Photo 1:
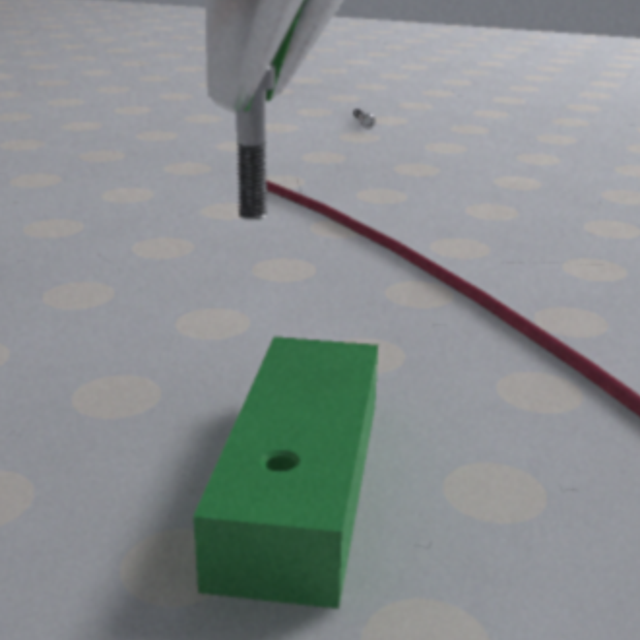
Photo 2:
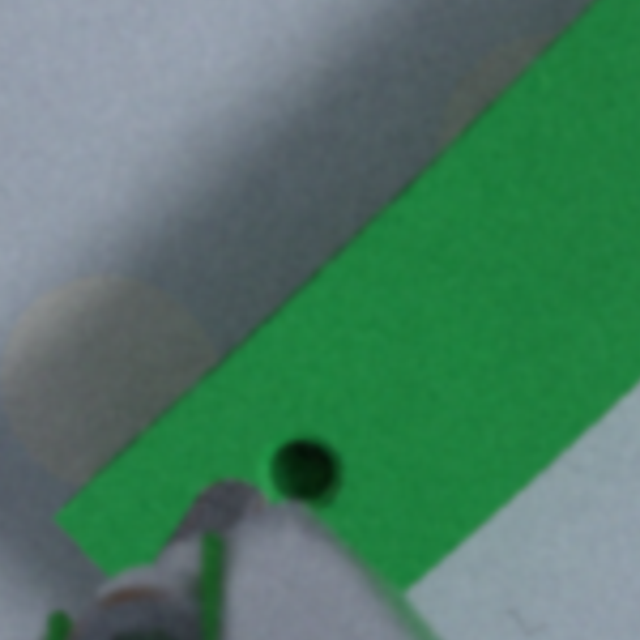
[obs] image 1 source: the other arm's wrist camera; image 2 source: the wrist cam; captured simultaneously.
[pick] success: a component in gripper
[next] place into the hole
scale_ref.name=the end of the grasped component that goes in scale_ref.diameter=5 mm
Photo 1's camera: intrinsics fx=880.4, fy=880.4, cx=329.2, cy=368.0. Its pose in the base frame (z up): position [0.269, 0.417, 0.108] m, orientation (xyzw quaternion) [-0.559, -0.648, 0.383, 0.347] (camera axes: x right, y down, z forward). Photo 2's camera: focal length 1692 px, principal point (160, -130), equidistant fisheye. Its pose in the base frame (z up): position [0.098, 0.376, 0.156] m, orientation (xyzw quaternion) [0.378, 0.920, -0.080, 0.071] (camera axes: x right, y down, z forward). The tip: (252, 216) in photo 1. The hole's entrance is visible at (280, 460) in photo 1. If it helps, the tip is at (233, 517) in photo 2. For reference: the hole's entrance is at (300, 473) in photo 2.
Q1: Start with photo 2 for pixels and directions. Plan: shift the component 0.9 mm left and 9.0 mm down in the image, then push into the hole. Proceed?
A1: Yes. It's already straight, so go ahead.
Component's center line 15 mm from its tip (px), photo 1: (251, 126)
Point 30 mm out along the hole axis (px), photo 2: (250, 585)
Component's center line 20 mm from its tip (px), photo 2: (168, 633)
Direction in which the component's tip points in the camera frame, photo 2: [0.19, 0.09, 0.98]
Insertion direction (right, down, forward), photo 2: [0.19, 0.09, 0.98]
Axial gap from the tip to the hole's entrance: 44.1 mm
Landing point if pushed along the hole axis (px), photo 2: (312, 369)
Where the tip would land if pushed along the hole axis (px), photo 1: (257, 437)
